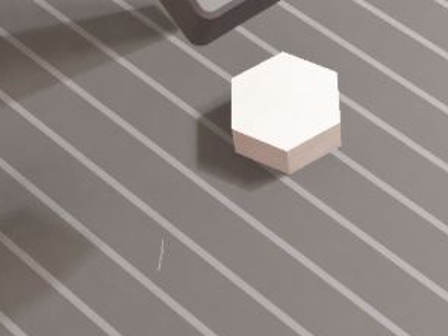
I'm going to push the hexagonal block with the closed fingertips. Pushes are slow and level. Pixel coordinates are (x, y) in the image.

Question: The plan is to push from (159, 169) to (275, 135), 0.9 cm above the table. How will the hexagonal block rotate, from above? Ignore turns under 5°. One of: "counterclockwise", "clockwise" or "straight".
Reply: counterclockwise
